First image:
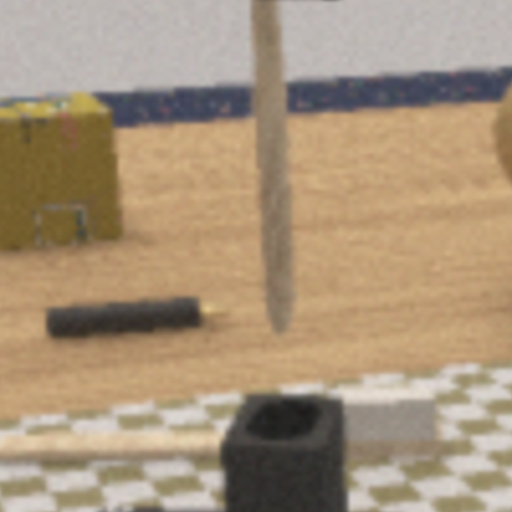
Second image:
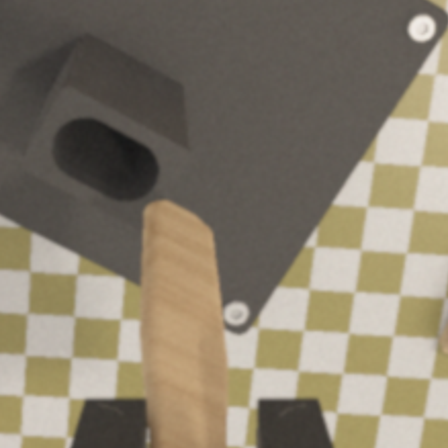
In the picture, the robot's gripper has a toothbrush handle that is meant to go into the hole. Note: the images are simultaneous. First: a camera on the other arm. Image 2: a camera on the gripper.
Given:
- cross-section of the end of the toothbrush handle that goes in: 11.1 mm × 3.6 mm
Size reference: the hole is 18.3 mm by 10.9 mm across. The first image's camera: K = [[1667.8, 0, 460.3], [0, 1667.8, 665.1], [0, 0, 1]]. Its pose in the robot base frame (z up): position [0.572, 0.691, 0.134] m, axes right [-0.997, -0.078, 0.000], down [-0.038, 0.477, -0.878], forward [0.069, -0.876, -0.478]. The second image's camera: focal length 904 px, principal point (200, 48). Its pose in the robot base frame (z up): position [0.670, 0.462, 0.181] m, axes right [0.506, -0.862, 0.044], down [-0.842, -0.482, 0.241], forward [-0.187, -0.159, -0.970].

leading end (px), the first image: (282, 328)
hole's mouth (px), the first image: (283, 419)
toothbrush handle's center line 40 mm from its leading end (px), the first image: (268, 68)
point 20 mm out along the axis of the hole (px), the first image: (277, 295)
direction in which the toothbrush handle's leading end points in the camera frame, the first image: [0.00, 0.88, 0.48]
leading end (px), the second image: (177, 213)
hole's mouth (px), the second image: (105, 160)
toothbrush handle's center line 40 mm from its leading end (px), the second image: (184, 366)
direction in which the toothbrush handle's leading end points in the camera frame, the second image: [-0.04, -0.24, 0.97]
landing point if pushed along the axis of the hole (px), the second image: (176, 185)
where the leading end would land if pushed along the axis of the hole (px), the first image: (285, 393)
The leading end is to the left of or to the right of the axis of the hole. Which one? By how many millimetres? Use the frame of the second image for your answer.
right, 12 mm
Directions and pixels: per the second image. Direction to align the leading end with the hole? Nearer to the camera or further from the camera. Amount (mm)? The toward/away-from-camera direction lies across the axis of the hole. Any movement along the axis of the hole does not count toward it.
nearer, 4 mm
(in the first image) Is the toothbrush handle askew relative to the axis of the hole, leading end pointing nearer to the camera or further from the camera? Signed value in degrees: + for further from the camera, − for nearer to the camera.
0
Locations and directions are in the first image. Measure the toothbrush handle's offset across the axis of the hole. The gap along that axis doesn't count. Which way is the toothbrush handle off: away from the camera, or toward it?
away
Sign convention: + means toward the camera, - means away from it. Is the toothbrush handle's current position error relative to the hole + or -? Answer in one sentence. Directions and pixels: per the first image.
The error is -.
